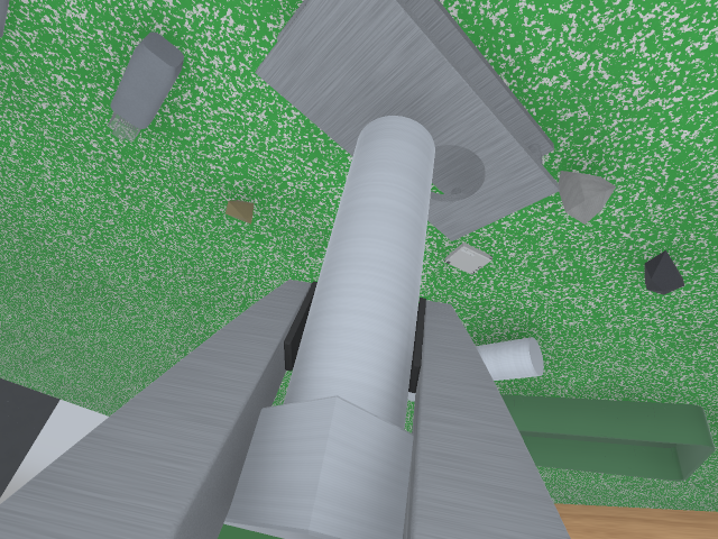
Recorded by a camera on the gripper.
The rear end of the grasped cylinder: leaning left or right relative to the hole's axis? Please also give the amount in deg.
Right, 1°
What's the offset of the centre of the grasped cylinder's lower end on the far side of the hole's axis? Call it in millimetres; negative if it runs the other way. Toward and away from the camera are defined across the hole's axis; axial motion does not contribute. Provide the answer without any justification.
-19.7
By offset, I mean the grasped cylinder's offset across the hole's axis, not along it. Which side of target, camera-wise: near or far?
Near.
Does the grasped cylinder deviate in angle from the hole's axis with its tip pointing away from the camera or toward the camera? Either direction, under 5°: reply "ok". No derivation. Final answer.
ok
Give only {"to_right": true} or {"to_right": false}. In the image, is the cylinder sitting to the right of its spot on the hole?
{"to_right": false}
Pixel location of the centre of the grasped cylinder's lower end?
[395, 150]
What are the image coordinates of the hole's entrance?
[447, 175]
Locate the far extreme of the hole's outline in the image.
[441, 201]
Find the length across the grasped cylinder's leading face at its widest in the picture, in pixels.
78 px
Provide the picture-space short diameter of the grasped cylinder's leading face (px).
64 px
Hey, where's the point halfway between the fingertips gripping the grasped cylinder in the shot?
[367, 302]
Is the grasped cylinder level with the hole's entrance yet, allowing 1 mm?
No
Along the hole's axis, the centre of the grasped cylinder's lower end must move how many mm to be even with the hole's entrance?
13.9 mm
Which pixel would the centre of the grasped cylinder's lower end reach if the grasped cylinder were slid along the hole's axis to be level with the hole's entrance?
[400, 124]
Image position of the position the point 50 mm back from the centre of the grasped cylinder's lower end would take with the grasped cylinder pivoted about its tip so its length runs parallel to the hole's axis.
[369, 272]
